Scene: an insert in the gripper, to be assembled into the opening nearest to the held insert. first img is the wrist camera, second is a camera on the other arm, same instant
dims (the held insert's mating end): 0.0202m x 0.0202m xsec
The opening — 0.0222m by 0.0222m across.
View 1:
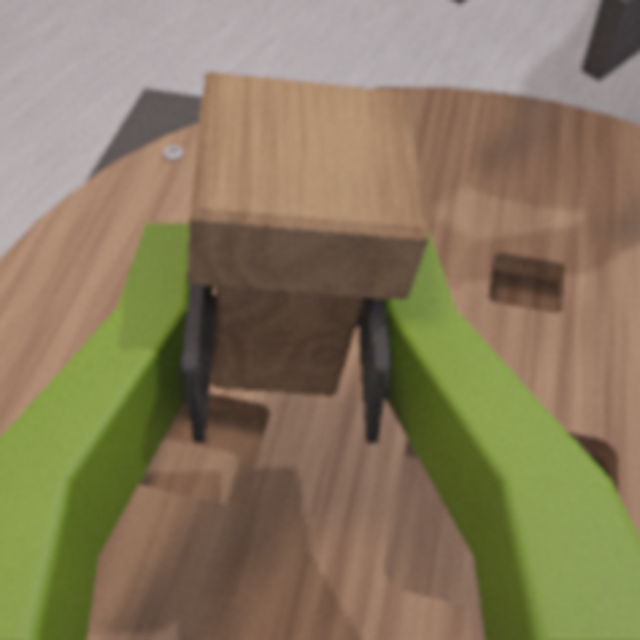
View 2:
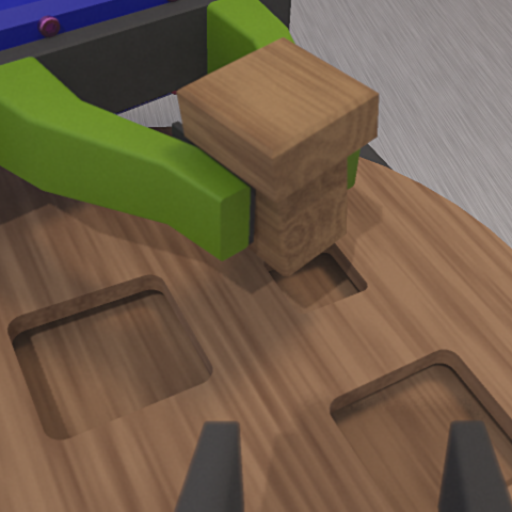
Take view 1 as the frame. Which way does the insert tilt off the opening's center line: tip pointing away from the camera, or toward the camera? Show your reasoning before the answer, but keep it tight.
Tip at [274, 342]
30 mm back along its center line: [298, 211]
If it were straight, that would be at [272, 204]
The difference has a component of 6.9 px toward the camera
At about 4.94 px/mm, that's 6.9 / 4.94 = 1.4 mm
Its rear end leans asin(1.4 / 30) = 3° that way, so its tip points away from the camera
So: Away
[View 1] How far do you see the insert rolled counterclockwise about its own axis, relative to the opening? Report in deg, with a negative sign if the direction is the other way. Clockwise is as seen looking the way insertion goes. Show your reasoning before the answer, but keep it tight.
Across its tip, its midline runs from [215, 338] to [332, 347]
Matched to the opening, that would run from [218, 327] to [331, 358]
So it's rolled about 14° counterclockwise
So: 14
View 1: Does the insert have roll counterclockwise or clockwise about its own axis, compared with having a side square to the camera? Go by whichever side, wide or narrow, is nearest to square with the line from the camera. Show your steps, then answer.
Across its tip, its midline runs from [215, 338] to [332, 347]
Square to the camera, that would run from [216, 332] to [332, 353]
So it's rolled about 7° counterclockwise
So: Counterclockwise
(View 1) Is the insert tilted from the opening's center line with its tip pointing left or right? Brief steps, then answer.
Tip at [274, 342]
30 mm back along its center line: [298, 211]
If it were straight, that would be at [272, 204]
The difference has a component of 24.9 px right
At about 7.28 px/mm, that's 24.9 / 7.28 = 3.4 mm
Its rear end leans asin(3.4 / 30) = 7° that way, so its tip points left
So: Left
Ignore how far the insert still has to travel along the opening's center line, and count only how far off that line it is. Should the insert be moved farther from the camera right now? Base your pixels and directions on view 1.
No
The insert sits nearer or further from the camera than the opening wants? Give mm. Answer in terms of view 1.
Further, 1.1 mm.
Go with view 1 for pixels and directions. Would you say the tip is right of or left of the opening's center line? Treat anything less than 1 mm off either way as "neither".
Right
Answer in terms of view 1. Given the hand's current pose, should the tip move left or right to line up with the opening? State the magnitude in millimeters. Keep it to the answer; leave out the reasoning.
14.1 mm left
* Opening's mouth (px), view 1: [199, 441]
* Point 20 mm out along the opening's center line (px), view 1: [190, 376]
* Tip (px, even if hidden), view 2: [289, 233]
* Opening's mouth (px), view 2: [315, 274]
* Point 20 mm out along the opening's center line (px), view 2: [321, 220]
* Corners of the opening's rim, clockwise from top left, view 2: [260, 260], [329, 236], [371, 288], [299, 316]
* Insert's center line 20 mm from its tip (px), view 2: [284, 170]
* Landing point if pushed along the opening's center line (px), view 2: [283, 304]
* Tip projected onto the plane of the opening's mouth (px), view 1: [275, 430]
